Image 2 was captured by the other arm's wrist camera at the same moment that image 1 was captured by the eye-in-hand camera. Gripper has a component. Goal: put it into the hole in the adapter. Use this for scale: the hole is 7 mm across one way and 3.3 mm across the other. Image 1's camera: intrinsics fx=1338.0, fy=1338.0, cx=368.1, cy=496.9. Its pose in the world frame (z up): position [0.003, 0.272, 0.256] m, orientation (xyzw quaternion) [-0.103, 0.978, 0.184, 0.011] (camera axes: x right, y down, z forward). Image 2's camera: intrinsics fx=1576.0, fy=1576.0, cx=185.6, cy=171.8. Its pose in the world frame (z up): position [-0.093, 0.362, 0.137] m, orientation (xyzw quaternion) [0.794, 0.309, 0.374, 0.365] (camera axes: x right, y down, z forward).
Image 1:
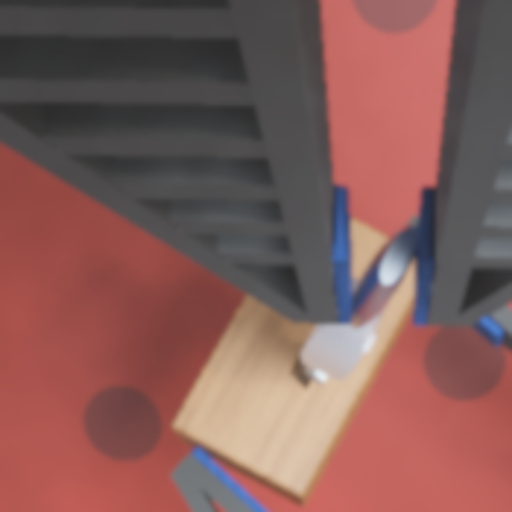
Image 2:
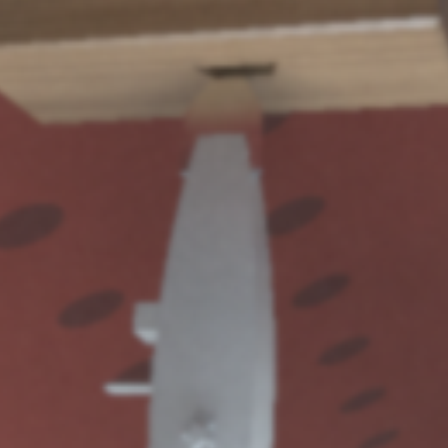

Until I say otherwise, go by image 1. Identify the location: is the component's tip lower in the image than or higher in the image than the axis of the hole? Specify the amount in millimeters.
Lower, 0.4 mm

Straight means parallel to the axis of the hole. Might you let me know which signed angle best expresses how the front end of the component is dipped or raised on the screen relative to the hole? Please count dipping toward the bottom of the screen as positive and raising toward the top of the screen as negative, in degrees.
-3°

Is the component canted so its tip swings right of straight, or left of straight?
Left

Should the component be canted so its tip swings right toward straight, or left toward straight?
Right

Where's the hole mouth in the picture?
(308, 363)

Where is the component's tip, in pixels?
(319, 364)

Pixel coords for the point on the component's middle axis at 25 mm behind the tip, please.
(340, 334)

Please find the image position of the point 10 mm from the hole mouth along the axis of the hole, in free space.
(307, 348)

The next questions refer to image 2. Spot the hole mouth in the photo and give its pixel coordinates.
(239, 71)

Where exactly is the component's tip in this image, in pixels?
(229, 81)

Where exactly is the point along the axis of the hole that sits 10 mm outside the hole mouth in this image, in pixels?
(236, 191)

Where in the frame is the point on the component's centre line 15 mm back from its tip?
(220, 260)

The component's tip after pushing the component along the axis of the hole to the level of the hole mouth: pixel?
(229, 65)

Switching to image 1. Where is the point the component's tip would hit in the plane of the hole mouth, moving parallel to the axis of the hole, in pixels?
(319, 366)

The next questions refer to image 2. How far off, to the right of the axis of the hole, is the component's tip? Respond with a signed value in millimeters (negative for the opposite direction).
-0.7

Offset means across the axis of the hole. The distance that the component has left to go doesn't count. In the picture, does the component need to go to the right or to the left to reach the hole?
It needs to go to the right.

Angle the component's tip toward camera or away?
toward
